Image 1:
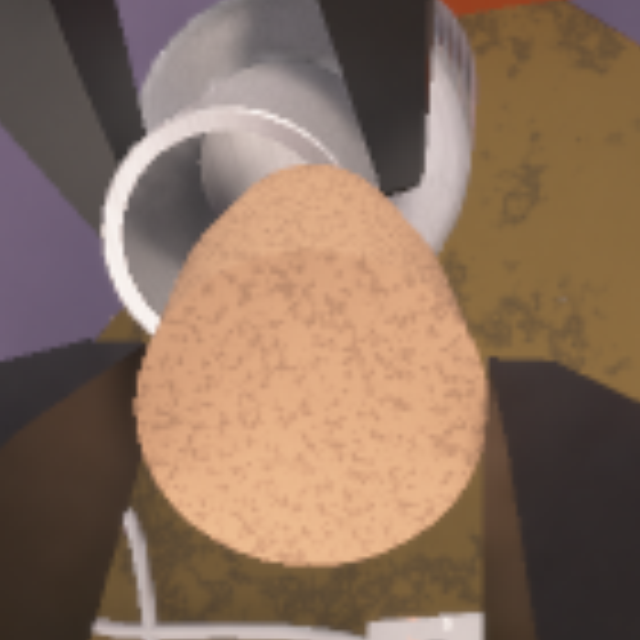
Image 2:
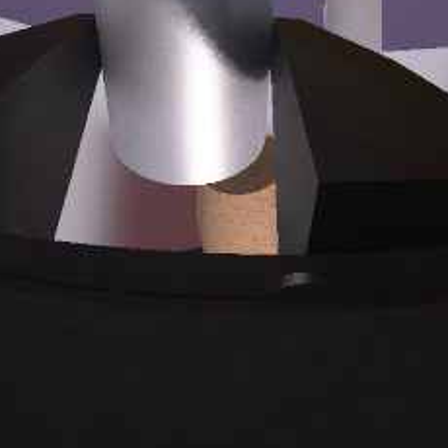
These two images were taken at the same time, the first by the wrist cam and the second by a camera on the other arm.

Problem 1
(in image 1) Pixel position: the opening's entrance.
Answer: (230, 242)
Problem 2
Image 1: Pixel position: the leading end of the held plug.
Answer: (312, 252)
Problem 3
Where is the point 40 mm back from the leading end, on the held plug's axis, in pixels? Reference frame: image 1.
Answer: (311, 396)
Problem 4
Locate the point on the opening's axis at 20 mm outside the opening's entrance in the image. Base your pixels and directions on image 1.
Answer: (193, 291)
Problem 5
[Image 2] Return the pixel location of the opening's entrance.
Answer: (188, 132)
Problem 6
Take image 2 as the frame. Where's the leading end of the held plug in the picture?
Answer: (241, 160)
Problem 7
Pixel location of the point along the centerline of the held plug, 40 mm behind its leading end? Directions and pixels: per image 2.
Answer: (254, 248)
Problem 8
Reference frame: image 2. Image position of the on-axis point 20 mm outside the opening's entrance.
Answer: (191, 191)
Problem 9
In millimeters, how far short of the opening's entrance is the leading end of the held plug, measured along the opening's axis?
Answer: 9.8 mm
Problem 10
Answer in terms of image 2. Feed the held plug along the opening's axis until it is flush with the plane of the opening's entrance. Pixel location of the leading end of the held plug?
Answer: (242, 130)
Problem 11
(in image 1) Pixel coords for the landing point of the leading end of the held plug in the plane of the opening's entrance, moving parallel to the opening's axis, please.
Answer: (323, 230)
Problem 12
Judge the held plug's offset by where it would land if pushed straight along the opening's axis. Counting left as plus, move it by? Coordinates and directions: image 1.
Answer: 12.6 mm
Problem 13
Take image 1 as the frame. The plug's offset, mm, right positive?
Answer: 12.6 mm
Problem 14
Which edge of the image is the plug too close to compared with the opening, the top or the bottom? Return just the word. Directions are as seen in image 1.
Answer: top
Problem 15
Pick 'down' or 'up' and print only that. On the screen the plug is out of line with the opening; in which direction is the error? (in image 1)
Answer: up
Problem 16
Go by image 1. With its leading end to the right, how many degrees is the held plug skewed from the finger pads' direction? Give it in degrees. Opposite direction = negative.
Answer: -6.5
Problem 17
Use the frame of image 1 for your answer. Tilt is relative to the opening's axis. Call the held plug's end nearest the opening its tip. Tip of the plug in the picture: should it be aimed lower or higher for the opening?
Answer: lower
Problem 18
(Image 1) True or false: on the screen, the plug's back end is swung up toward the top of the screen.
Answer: False
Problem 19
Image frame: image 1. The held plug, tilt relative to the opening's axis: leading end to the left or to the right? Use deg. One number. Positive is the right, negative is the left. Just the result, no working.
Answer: -8.3
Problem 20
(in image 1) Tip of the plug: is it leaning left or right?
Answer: Left.
